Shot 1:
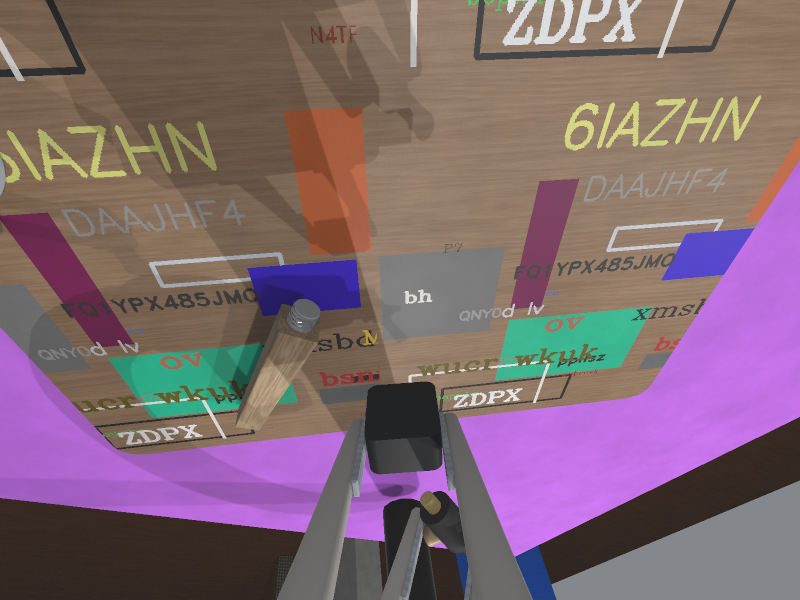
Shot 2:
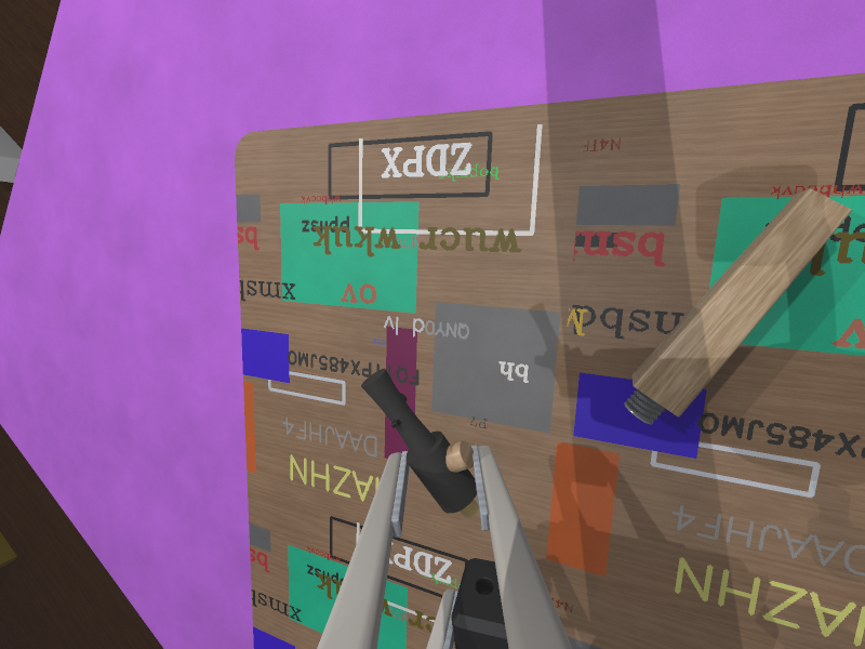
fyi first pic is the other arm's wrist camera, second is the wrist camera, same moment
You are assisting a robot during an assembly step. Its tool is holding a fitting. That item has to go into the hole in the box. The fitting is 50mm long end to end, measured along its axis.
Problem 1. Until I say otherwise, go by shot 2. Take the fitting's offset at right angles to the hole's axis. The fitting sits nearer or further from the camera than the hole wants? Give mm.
Further, 2 mm.

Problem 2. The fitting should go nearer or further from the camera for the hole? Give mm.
Nearer, 2 mm.

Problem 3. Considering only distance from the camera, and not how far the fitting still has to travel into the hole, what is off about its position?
It is too far from the camera

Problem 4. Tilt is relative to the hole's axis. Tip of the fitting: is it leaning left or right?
Right.

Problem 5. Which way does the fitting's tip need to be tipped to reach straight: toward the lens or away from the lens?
Away from the lens, by 7°.

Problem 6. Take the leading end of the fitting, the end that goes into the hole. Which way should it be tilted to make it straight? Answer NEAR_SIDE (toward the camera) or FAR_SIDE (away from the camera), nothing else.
FAR_SIDE

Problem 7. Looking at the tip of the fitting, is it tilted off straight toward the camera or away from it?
Toward

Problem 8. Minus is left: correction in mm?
2 mm

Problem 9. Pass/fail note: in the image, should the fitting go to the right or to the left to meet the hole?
To the right

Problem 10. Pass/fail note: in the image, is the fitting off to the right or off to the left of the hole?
Off to the left
